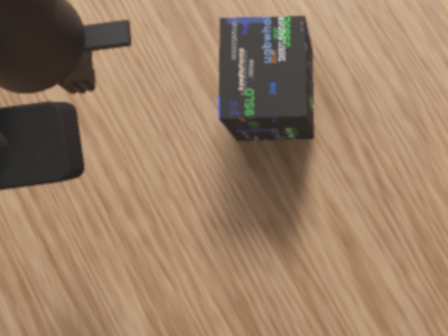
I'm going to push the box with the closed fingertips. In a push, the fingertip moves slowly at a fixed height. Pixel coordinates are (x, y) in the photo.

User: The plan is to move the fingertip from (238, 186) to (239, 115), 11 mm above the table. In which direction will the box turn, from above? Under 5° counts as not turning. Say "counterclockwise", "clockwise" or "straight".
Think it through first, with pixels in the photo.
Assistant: In the photo, it goes mostly up.
The center of mass is at (269, 81). Projected to the push's height, it's at (273, 91).
The push's line passes left of the center of mass.
Pushing up, left of the center of mass, turns it clockwise.
Answer: clockwise
